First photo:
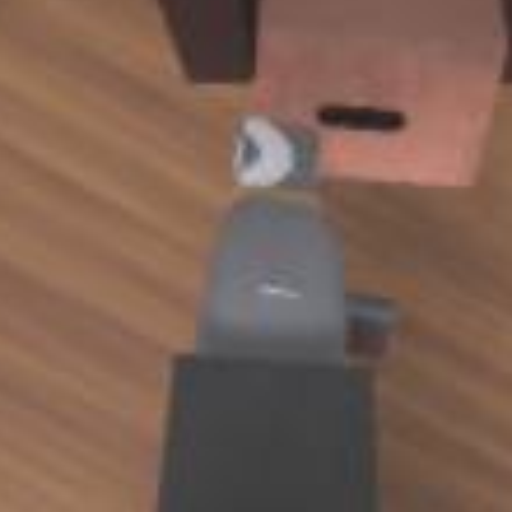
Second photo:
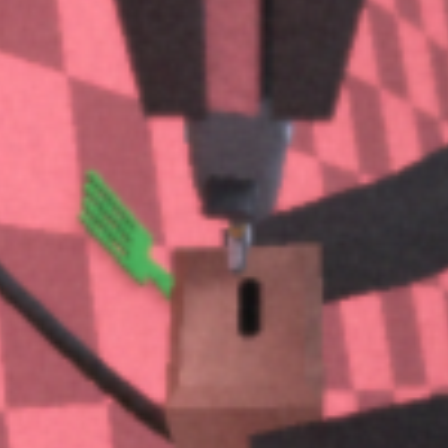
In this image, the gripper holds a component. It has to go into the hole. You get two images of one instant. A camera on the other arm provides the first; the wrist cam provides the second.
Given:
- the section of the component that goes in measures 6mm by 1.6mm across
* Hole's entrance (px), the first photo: [361, 118]
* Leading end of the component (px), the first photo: [279, 130]
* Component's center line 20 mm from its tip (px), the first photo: [269, 342]
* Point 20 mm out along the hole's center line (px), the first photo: [362, 340]
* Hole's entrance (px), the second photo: [249, 307]
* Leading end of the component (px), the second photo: [239, 250]
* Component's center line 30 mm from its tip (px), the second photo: [240, 49]
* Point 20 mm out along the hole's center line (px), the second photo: [234, 188]
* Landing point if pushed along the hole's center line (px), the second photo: [240, 255]
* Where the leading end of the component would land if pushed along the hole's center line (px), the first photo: [279, 121]
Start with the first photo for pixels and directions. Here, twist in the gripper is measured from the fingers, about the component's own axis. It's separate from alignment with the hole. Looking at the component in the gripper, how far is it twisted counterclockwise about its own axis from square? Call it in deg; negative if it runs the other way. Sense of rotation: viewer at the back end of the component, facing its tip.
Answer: -6.9
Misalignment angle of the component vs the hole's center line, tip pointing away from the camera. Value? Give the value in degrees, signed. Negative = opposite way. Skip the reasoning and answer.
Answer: 3.9
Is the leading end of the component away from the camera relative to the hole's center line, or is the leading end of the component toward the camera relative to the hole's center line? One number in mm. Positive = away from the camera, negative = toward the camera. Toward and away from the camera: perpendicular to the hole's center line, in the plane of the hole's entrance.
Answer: 0.5
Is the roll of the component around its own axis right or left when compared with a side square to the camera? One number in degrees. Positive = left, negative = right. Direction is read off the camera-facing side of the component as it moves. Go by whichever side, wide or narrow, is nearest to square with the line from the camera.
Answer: -9.8
